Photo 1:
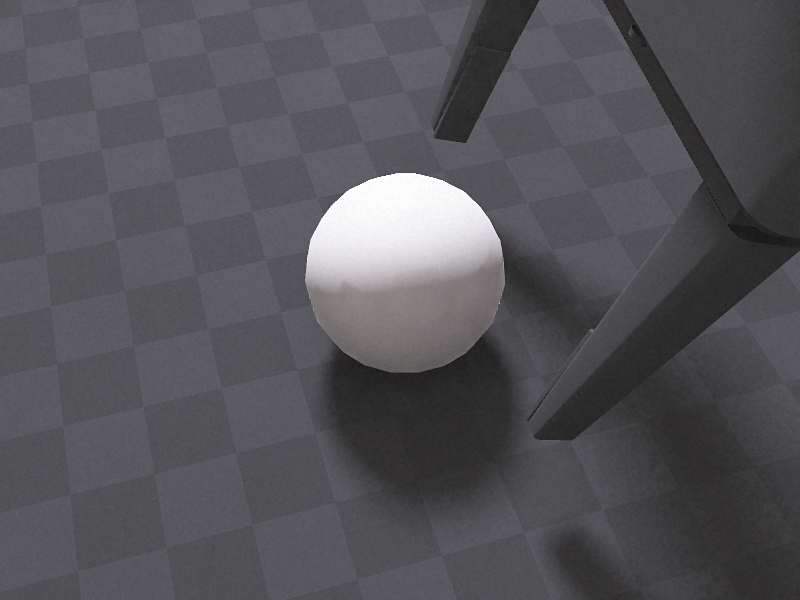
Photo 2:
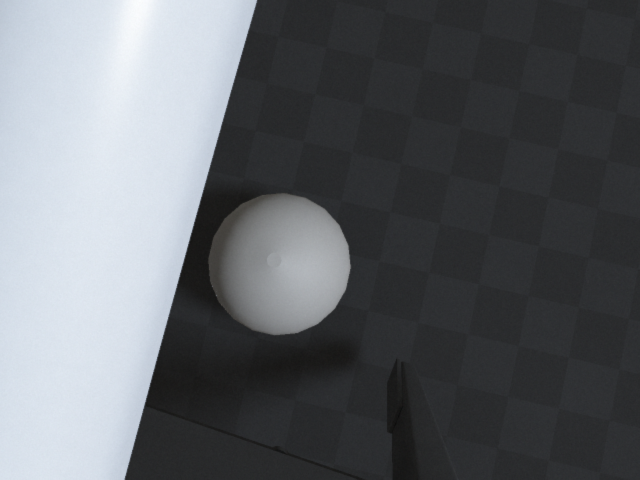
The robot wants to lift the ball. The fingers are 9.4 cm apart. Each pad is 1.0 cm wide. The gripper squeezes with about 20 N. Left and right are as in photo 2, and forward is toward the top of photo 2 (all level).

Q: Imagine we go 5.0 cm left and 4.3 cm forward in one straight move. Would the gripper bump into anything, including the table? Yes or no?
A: Yes
